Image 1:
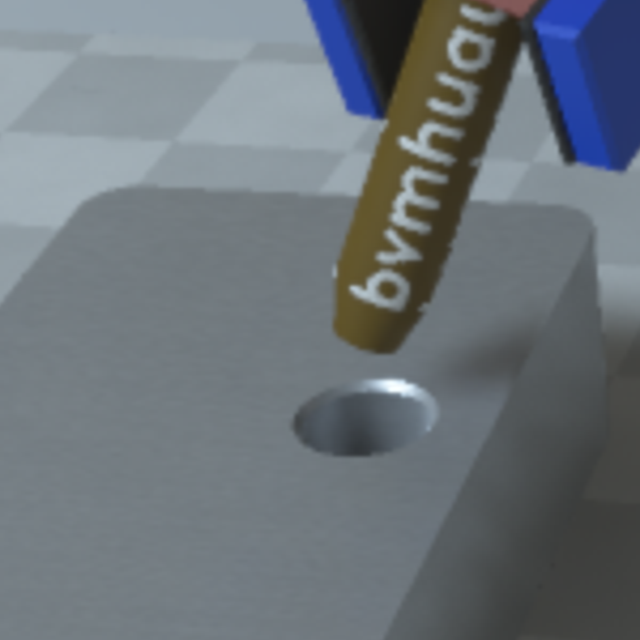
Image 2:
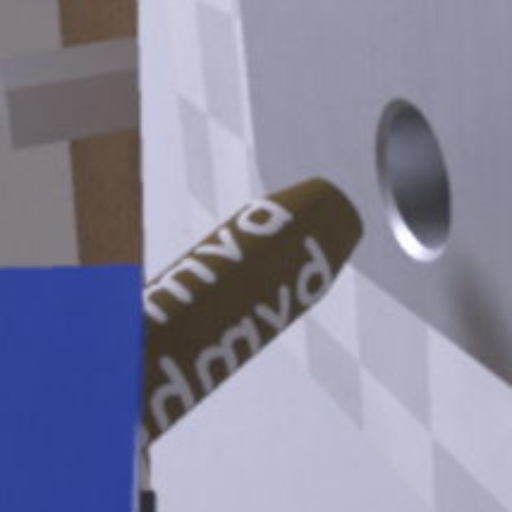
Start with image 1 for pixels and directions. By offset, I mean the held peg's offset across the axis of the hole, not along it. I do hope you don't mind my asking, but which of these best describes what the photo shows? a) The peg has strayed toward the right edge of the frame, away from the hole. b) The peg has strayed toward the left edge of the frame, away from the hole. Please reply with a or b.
a
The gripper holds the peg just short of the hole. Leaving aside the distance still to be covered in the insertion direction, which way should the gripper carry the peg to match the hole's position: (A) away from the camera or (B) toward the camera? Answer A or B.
B
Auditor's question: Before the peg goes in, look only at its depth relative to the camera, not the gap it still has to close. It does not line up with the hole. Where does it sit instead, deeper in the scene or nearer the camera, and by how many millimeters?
Deeper in the scene, 1.9 mm
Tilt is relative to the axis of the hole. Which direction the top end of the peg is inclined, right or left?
It is inclined to the right.
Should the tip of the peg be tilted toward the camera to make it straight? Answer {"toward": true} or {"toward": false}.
{"toward": false}
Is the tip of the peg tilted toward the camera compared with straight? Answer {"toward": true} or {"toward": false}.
{"toward": true}
